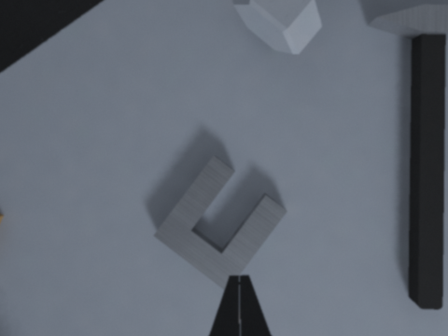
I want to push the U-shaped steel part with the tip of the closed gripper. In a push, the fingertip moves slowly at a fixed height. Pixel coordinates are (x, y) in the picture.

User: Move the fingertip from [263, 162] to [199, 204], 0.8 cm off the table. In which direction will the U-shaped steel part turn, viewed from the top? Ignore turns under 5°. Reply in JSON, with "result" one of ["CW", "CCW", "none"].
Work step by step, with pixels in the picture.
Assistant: In the picture, it goes mostly left.
The center of mass is at [217, 226].
The push's line passes above the center of mass.
Pushing left, above the center of mass, turns it counterclockwise.
Answer: {"result": "CCW"}
